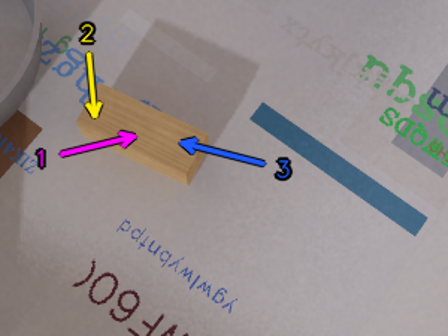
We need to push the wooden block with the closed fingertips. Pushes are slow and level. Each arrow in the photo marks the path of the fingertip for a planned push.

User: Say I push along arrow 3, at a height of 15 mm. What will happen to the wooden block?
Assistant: It slides along with almost no turn.
